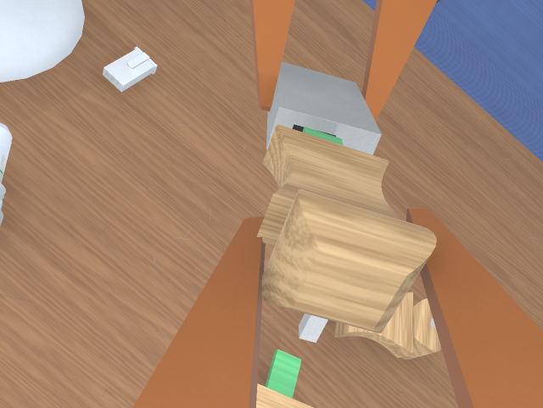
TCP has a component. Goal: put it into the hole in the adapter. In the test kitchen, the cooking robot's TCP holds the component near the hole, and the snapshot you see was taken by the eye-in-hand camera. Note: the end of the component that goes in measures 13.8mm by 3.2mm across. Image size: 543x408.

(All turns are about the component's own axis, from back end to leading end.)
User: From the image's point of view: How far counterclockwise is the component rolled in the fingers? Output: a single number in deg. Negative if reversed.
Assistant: -24

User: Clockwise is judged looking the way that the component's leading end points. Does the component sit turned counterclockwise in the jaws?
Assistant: no

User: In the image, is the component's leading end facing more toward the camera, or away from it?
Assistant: away
